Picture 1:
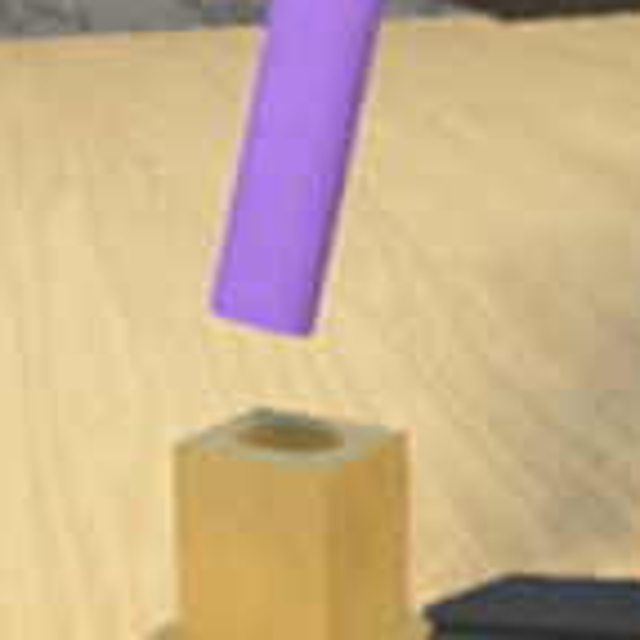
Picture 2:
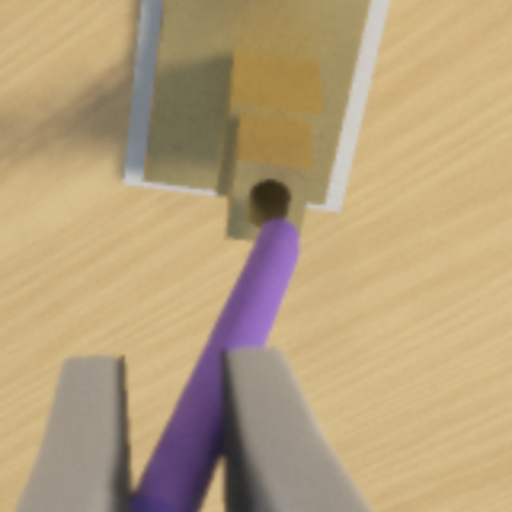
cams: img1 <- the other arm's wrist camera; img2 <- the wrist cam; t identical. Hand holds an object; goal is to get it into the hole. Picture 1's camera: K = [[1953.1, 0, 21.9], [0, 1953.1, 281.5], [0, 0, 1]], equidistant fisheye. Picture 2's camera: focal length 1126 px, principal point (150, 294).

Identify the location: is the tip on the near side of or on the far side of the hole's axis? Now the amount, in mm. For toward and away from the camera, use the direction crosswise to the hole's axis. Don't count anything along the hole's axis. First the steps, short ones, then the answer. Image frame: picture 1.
Picture 1: tip at (260, 322), hole at (290, 438)
Picture 2: tip at (279, 245), hole at (268, 204)
Let g be the gap along the axis, d the offset away from picture 1's camera, and s the offset to the right in picture 1
s ≈ -2.3 mm
In picture 1 it looks 10.0 mm out along the axis: 0.95 g + 0.3 d = 10.0
In picture 2 it looks 1.8 mm across the axis (right is positive): -0.9 d - 0.44 s = 1.8
Solving: g = 10.8 mm, d = -0.9 mm
Answer: near side, 0.9 mm
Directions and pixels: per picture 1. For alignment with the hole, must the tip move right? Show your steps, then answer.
Tip at (260, 322), hole at (290, 438)
Gap along the axis ≈ 10.8 mm
Pushed straight in, it lands at (264, 442)
Its miss has a component of 26.0 px left
Scale that way ≈ 11.37 px/mm
Offset = 26.0 / 11.37 = 2.3 mm
Answer: yes
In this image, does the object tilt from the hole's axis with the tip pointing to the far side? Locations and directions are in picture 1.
no
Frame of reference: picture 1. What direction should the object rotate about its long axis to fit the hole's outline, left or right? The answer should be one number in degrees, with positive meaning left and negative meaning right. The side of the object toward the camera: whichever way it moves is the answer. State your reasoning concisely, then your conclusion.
Across its tip, its midline runs from (213, 308) to (309, 336)
Matched to the hole, that would run from (217, 307) to (304, 337)
So it's rolled about 10° right
Answer: 10
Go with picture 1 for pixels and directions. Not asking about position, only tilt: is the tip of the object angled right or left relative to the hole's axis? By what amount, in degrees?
left, 14 degrees
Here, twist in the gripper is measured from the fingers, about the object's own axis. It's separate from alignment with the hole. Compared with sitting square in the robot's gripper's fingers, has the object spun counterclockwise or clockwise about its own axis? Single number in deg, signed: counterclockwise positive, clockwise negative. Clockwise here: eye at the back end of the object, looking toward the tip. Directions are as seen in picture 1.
-1
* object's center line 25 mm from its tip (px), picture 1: (320, 37)
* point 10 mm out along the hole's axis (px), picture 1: (287, 328)
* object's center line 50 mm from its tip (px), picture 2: (218, 385)
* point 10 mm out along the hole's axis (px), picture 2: (268, 234)
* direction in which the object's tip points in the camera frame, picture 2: [0.26, -0.41, 0.88]
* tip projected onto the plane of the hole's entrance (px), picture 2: (278, 212)
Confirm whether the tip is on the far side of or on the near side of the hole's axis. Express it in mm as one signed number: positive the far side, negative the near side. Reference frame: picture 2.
1.7
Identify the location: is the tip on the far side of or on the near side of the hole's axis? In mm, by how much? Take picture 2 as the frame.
far side, 1.7 mm
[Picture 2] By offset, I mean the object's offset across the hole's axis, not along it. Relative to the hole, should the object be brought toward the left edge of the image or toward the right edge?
It should be brought toward the left edge.
